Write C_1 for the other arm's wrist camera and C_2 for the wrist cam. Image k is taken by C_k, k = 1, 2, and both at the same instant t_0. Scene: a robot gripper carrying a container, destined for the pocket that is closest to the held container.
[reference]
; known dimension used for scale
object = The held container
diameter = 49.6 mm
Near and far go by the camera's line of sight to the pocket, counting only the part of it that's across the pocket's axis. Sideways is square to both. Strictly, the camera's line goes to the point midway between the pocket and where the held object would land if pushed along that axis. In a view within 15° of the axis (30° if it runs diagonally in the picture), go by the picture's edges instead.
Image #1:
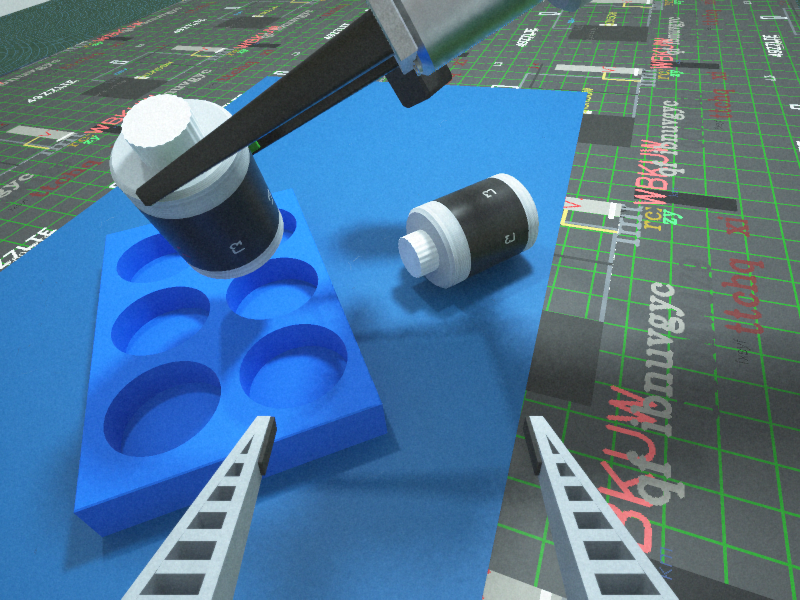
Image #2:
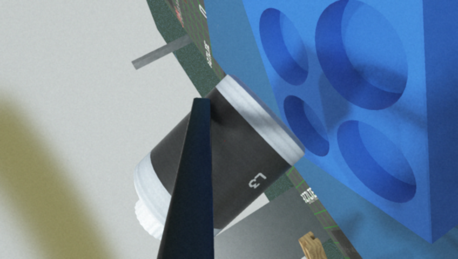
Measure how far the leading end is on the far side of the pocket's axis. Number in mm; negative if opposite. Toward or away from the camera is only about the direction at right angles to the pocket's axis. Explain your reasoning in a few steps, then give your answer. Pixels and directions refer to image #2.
Image #2: leading end at (268, 111), pocket at (353, 59)
Image #1: leading end at (234, 235), pocket at (272, 286)
Let g be the gap along the axis, d the offset away from image #2's camera, and s the offset downward in image #2
s ≈ 1.4 mm
In image #2 it looks 40.0 mm out along the axis: 0.79 g + 0.61 d = 40.0
In image #1 it looks -9.5 mm across the axis (right is positive): -0.9 d + 0.44 s = -9.5
Solving: g = 42.0 mm, d = 11.2 mm
=> +11.2
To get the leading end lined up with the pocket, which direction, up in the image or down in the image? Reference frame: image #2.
Up
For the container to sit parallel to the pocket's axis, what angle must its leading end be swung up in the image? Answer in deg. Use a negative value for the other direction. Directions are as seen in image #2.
-14
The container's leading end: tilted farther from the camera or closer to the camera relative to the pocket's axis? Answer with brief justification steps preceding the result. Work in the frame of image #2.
If it were straight, the container would be seen about 71° from end-on
It's seen about 87° from end-on
Its tail end leans 87 - 71 = 16° farther from the camera, so its leading end points closer to the camera
=> Closer
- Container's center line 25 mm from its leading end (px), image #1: (213, 204)
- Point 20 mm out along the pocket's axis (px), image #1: (262, 258)
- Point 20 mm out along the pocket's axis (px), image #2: (317, 79)
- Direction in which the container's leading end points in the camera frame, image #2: [0.72, -0.69, -0.11]
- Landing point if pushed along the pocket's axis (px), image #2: (341, 69)
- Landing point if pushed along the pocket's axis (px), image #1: (257, 298)
